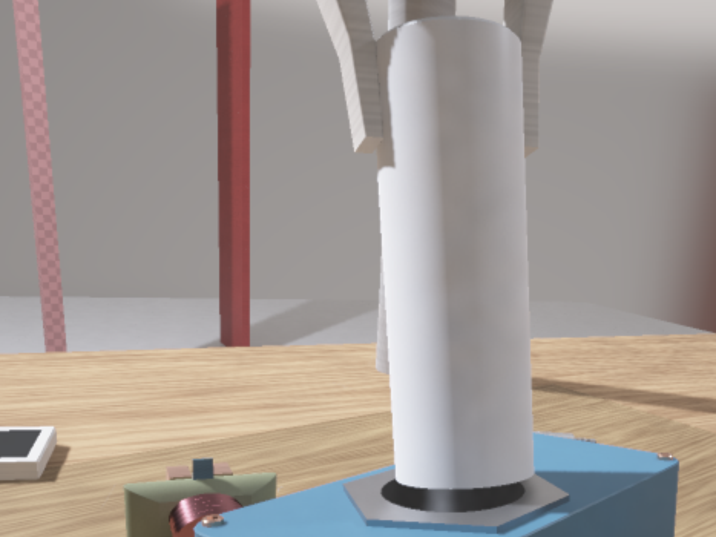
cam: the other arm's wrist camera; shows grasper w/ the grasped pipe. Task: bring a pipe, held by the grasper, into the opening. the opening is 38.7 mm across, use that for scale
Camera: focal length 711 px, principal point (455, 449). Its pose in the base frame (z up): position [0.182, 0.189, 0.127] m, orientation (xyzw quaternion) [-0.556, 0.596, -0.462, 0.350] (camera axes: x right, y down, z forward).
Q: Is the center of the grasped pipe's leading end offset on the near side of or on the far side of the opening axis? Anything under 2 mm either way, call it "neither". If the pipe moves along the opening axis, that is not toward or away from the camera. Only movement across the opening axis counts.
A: Far side
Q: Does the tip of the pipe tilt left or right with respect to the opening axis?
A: Right
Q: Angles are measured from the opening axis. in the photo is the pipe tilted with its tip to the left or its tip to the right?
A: right
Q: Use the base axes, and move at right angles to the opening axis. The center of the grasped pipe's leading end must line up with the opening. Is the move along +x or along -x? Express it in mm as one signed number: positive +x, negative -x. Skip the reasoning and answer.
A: -6.2
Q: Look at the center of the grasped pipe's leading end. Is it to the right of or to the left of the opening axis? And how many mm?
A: Right, 3.4 mm
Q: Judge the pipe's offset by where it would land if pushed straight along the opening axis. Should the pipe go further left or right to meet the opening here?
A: left
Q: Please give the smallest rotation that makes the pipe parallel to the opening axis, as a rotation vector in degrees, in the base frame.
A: [1, -6, 0]
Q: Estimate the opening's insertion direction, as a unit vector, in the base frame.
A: [-0.11, -0.09, -0.99]
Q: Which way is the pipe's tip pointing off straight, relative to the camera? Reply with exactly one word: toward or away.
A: toward
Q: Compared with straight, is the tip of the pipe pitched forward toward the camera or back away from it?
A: The tip is pitched forward toward the camera.
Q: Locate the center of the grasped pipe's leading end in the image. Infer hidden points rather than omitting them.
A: (465, 474)
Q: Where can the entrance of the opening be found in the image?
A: (452, 489)
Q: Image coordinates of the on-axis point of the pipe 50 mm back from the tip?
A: (456, 290)
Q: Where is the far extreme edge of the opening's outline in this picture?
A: (453, 469)
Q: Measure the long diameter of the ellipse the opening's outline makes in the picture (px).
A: 144 px
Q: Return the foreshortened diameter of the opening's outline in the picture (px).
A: 43 px
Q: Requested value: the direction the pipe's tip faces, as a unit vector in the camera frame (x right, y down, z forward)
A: [0.05, 0.99, 0.15]
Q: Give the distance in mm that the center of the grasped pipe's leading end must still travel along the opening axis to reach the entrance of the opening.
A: 2.1 mm
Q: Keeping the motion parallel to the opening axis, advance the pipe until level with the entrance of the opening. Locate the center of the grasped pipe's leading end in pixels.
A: (465, 481)
